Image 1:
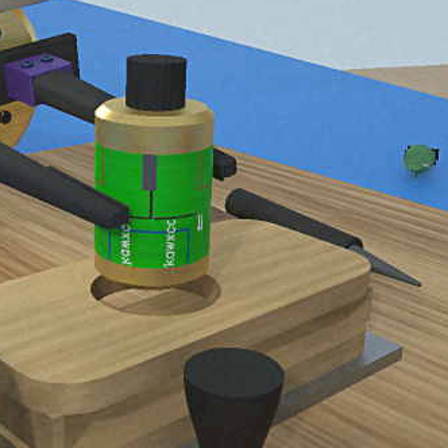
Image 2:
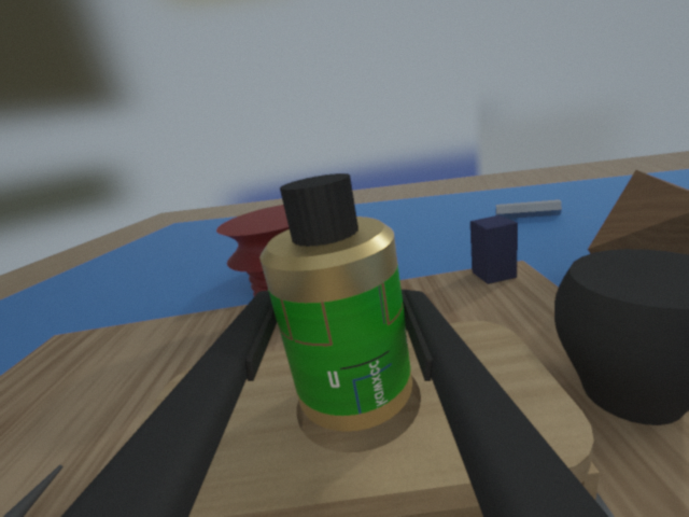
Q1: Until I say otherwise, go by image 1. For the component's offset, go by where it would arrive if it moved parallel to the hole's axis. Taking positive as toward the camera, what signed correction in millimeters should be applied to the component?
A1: +1 mm
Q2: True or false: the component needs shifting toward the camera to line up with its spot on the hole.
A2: True
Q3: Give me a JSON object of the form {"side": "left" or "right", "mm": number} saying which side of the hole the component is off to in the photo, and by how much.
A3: {"side": "left", "mm": 1}
